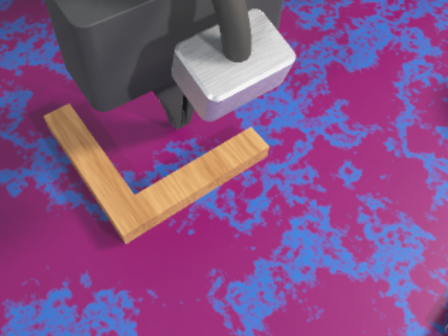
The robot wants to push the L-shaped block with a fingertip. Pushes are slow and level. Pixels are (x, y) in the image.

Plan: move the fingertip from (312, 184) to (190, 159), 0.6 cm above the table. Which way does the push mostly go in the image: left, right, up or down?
left

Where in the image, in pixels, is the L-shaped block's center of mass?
(145, 171)

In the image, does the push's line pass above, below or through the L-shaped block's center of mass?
Above it

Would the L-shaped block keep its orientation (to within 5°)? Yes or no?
No
